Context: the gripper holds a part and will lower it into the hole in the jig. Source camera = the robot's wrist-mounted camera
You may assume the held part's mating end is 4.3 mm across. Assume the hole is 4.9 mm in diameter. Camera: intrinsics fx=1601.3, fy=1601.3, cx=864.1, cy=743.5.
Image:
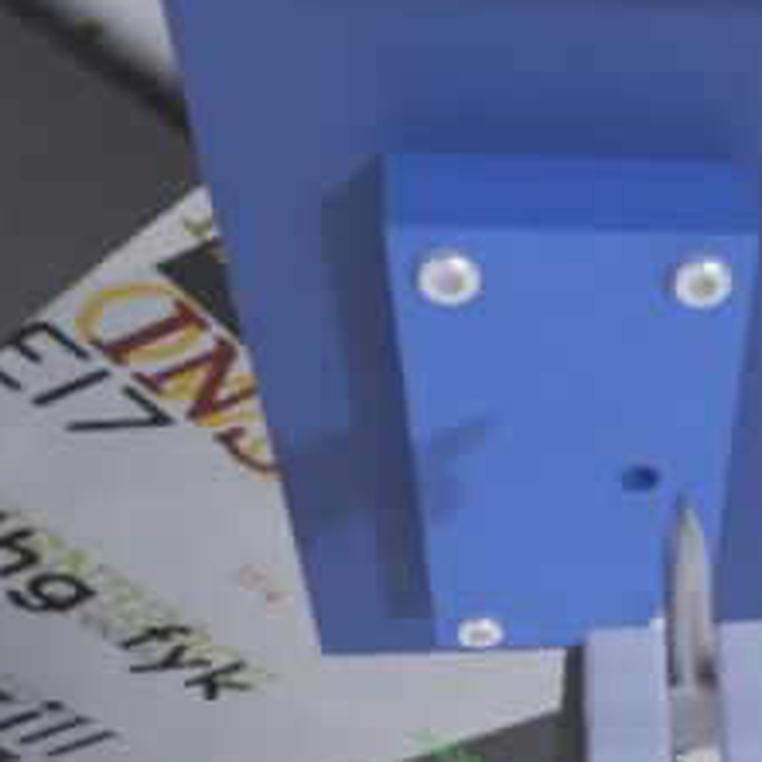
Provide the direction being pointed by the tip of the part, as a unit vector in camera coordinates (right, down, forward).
[-0.11, -0.86, 0.50]
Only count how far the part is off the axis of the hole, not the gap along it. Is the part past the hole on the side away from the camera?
No
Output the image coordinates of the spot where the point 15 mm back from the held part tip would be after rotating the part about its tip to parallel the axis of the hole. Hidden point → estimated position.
[694, 623]
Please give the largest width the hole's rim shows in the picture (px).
42
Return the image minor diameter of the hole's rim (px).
26
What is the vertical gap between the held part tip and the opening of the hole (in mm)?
24
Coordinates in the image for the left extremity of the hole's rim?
[617, 480]
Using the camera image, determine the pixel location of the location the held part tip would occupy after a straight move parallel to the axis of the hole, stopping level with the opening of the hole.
[660, 305]
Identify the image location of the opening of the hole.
[638, 479]
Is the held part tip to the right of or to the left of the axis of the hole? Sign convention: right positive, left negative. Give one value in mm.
4
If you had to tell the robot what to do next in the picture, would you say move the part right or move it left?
I'd say move it left.
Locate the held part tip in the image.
[680, 493]
